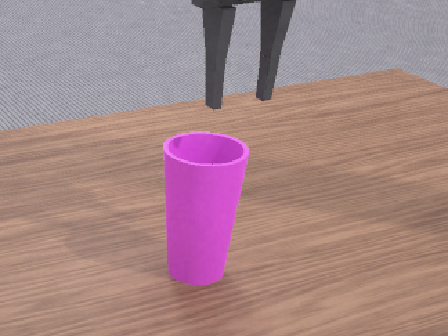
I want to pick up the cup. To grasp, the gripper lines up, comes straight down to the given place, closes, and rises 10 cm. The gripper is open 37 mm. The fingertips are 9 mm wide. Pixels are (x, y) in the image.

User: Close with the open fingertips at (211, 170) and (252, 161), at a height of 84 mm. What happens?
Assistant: It's held firmly, and lifts cleanly.
